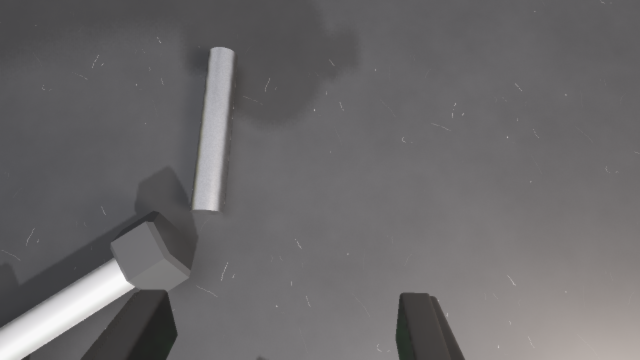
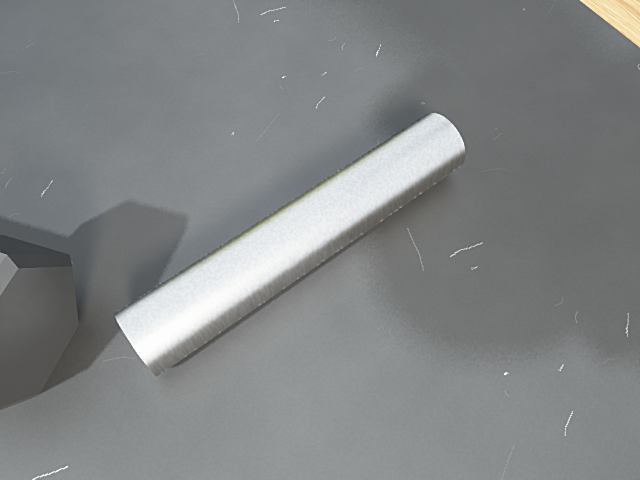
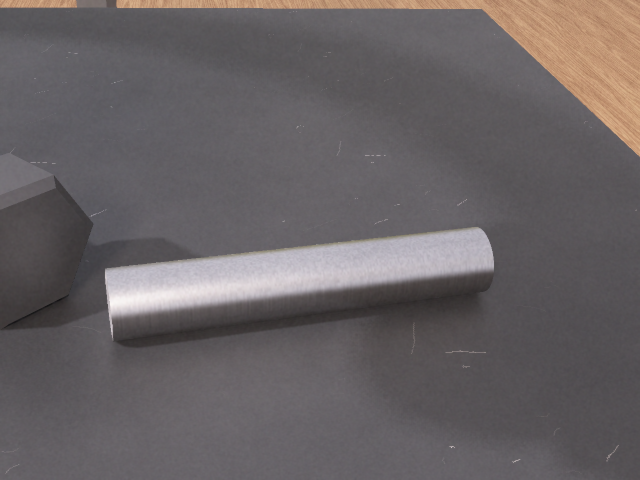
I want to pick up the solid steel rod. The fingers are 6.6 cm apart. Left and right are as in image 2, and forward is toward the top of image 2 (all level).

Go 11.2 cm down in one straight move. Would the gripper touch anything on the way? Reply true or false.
false
